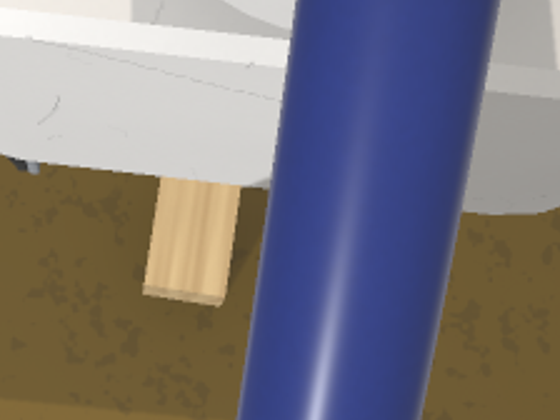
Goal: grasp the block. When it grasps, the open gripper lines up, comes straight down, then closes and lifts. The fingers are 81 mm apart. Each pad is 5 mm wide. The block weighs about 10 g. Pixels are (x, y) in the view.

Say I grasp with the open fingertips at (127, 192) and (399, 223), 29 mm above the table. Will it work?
No.
